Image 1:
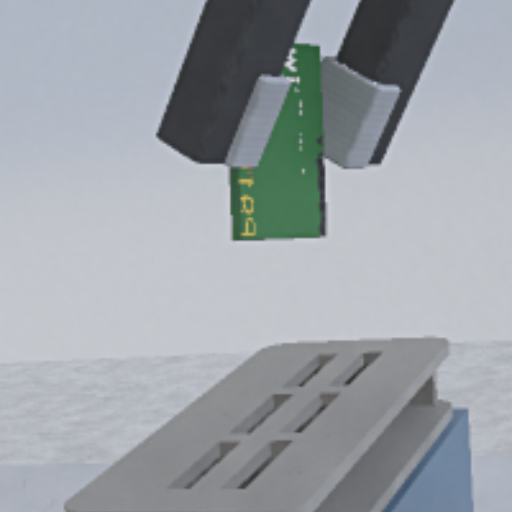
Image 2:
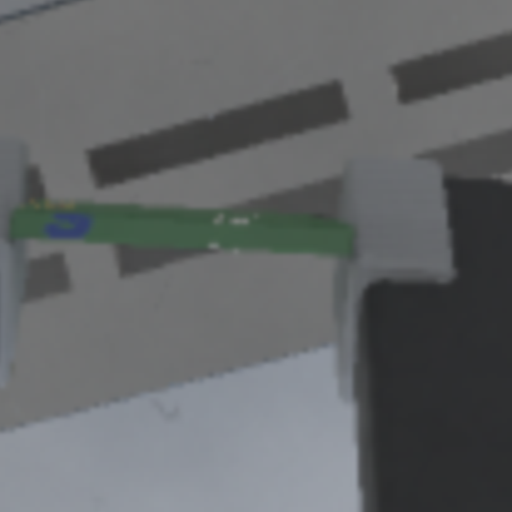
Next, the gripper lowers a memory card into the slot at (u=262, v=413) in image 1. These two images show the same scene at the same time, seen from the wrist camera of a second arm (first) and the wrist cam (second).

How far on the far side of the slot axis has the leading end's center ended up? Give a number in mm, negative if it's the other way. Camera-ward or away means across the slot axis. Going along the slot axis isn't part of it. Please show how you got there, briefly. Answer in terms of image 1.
Leading end at (280, 239), slot at (262, 413)
Gap along the axis ≈ 30.1 mm
Pushed straight in, it lands at (295, 412)
Its miss has a component of 2.4 px towards the camera
Scale that way ≈ 1.42 px/mm
Offset = 2.4 / 1.42 = 1.7 mm
Answer: -1.7
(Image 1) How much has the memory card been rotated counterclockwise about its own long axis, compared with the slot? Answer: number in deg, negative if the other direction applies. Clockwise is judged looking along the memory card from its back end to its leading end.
-19
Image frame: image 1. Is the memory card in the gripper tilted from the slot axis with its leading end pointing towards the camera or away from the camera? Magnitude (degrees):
towards, 10°
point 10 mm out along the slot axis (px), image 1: (257, 357)
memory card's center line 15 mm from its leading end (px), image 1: (277, 147)
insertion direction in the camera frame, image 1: [0.13, 0.93, 0.33]
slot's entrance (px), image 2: (216, 135)
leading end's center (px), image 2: (183, 219)
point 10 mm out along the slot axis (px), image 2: (200, 139)
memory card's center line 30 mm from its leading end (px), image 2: (182, 231)
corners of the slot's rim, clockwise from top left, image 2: (84, 150), (340, 79), (351, 119), (95, 190)
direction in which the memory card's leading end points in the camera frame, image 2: [-0.04, -0.03, 1.00]
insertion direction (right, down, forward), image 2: [0.13, -0.08, 0.99]
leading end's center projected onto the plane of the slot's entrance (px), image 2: (235, 194)
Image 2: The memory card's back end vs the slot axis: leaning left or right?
right
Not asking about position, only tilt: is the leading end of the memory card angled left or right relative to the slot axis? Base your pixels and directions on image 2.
left
